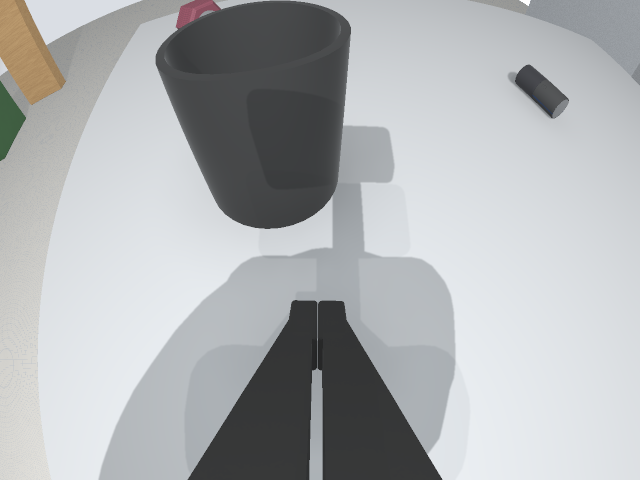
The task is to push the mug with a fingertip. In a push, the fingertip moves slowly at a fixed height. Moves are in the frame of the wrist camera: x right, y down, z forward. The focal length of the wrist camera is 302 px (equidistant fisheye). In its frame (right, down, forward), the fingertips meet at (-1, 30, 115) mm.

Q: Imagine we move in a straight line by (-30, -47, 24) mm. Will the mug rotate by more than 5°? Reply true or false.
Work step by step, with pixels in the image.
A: The push goes from (317, 316) to (254, 203).
In the image, it goes mostly up.
The center of mass is at (258, 117). Projected to the push's height, it's at (264, 152).
The push's line passes left of the center of mass.
Pushing up, left of the center of mass, turns it clockwise.
Answer: true
